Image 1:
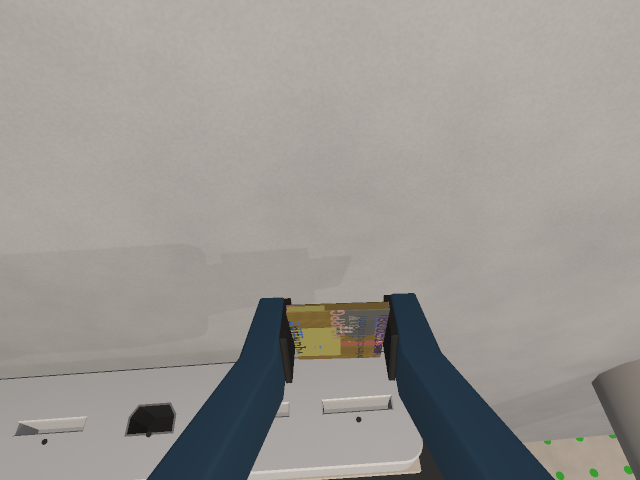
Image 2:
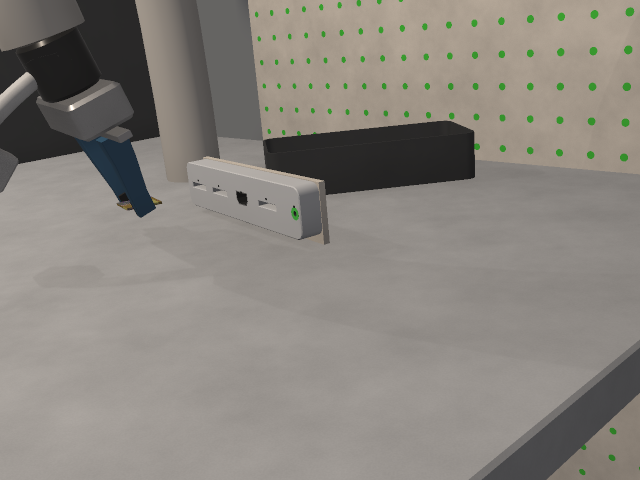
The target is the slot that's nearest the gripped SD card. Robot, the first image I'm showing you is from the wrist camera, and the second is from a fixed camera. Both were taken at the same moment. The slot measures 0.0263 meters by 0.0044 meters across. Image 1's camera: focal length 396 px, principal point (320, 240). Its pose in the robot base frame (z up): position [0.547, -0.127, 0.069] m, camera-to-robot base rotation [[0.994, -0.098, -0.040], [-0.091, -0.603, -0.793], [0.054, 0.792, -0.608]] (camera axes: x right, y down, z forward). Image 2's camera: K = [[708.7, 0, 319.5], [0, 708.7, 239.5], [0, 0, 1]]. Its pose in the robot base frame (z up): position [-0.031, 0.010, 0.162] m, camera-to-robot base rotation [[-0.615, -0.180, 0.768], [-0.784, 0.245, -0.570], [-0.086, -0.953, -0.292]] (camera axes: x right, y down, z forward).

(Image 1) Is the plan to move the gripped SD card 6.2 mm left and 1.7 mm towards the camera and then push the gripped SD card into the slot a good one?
No. That move goes the wrong way. Turn the gripped SD card 2.6 deg counterclockwise, as seen from its tail end. Move the gripped SD card 6.2 mm right and 1.7 mm towards the camera. Then slide it straight in.
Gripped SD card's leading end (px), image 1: (339, 355)
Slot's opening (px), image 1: (357, 404)
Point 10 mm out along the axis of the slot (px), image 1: (357, 396)
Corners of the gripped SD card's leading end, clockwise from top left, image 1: (299, 352), (379, 350), (380, 357), (298, 359)
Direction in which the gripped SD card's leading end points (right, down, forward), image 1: [0.05, 0.59, 0.81]
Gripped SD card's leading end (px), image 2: (156, 199)
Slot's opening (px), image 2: (199, 186)
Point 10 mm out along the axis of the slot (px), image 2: (189, 188)
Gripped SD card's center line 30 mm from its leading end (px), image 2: (124, 206)
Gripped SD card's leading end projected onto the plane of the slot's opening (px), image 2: (202, 189)
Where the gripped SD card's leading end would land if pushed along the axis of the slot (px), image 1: (340, 398)
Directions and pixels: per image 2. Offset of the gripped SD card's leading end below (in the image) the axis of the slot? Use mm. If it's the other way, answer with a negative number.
3.7
